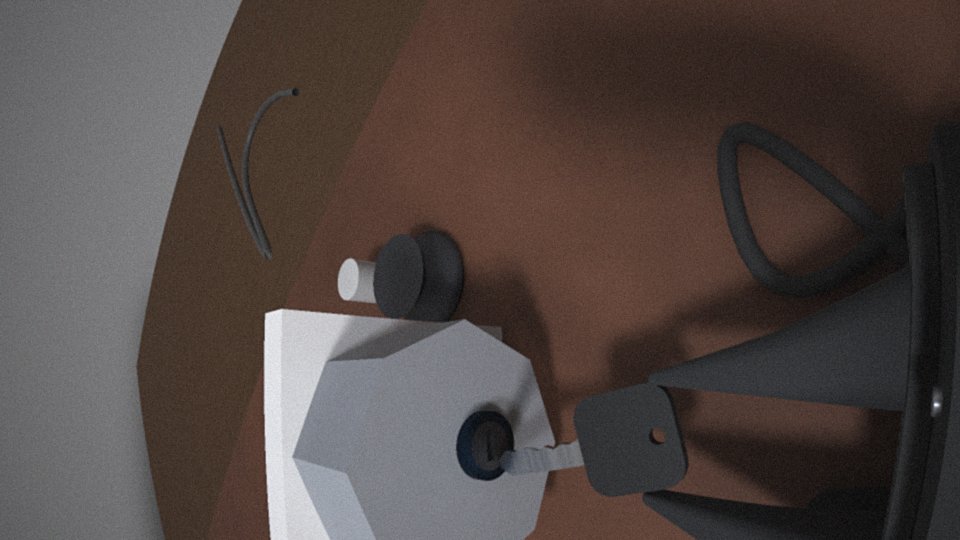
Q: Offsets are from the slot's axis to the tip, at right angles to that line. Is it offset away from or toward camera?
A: Away
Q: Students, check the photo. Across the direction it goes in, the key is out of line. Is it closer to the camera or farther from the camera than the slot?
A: Farther
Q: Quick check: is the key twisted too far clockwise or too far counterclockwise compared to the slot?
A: counterclockwise
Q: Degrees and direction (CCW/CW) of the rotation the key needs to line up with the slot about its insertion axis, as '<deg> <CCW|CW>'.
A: 7 CW
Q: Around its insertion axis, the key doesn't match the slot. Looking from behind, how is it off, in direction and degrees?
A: Counter-clockwise by 7°
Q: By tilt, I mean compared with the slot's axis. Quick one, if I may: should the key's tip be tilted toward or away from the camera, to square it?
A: Away
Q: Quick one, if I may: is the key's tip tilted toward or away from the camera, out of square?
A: Toward
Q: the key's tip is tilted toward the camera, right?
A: yes
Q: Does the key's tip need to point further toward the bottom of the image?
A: No
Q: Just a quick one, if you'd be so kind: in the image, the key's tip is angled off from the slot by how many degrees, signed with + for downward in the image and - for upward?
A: +12°
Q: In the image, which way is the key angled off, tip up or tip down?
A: Tip down
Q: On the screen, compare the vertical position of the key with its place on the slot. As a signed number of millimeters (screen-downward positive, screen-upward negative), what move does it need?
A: -4 mm
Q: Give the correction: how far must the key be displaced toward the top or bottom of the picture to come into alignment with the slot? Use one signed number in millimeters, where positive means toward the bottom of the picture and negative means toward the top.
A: -4 mm
